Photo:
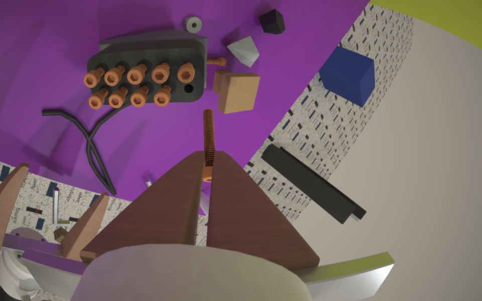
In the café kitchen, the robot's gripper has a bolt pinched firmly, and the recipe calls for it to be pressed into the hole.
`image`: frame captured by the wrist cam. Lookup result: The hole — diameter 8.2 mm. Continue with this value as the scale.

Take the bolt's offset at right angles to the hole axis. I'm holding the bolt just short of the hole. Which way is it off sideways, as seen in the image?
Right.
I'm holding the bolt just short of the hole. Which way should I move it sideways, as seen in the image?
Left.
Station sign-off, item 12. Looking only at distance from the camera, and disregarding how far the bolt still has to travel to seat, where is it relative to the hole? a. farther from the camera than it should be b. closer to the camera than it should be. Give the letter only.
a
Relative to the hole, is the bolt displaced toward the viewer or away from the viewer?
Away from the viewer
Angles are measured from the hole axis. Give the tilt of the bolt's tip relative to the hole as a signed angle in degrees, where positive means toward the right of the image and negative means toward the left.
-5°
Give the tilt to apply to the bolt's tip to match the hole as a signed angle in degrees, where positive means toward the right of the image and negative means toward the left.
+5°
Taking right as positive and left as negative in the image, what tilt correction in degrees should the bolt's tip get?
5°
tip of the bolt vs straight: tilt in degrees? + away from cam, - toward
-30°
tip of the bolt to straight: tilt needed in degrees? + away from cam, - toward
+30°
